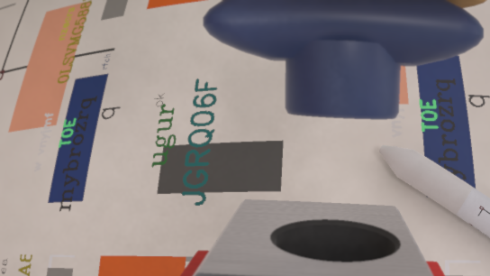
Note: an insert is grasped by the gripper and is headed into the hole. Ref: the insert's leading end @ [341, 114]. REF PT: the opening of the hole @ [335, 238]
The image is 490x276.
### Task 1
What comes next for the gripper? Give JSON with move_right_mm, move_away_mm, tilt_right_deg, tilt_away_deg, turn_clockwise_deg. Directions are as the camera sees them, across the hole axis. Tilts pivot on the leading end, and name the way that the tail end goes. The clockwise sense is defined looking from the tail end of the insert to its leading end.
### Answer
{"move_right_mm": -0.1, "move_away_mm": -0.1, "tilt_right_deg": 0, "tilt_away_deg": 0, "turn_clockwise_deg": 0}

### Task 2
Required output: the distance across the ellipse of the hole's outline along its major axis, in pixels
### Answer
121

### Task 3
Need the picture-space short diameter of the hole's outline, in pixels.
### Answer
39

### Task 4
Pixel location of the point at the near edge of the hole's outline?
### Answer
[334, 259]

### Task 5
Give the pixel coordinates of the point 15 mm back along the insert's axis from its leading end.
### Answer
[343, 37]

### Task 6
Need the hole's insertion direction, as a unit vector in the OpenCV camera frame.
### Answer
[-0.01, 0.93, 0.36]

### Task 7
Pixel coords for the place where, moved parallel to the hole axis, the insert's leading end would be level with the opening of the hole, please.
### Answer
[335, 237]

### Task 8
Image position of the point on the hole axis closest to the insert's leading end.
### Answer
[341, 114]

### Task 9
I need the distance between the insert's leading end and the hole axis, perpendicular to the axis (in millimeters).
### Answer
0.1
